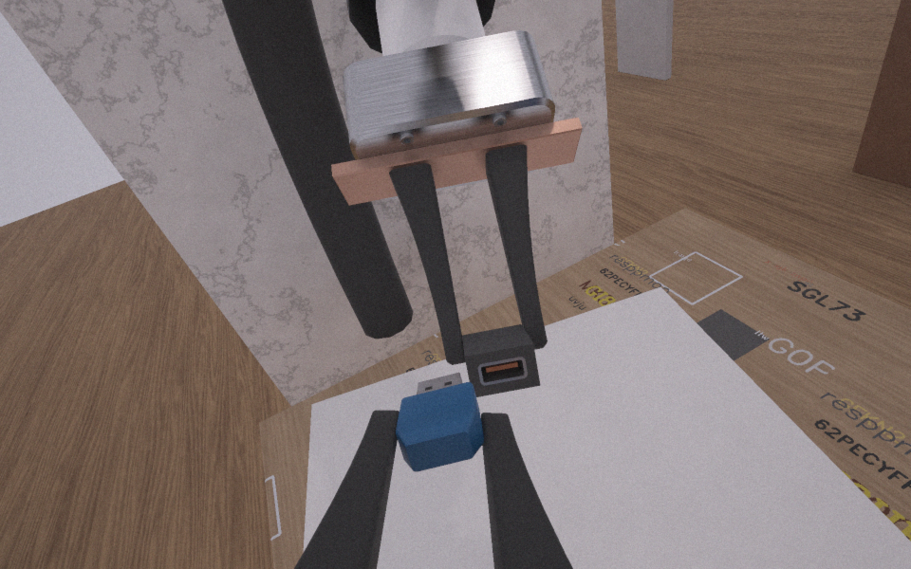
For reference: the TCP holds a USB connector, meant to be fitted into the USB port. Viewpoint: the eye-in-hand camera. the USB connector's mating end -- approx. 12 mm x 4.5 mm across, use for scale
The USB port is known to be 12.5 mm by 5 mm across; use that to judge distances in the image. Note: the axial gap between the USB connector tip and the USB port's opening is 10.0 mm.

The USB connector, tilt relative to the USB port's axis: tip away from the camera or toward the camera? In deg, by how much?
Toward, 3.3 degrees

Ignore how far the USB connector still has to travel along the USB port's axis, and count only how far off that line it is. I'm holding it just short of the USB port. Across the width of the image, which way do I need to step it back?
To the right.

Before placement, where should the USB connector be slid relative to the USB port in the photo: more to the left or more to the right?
It should be slid more to the right.

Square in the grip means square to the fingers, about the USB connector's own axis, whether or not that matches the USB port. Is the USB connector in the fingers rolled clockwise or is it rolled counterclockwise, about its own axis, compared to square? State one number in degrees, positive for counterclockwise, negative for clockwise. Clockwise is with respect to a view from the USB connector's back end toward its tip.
16.3
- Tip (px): (440, 384)
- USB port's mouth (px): (502, 371)
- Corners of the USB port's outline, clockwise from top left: (480, 367), (522, 359), (524, 375), (483, 382)
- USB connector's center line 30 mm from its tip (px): (440, 444)
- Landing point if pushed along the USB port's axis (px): (441, 371)
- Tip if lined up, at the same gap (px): (506, 383)
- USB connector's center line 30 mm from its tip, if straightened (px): (438, 437)
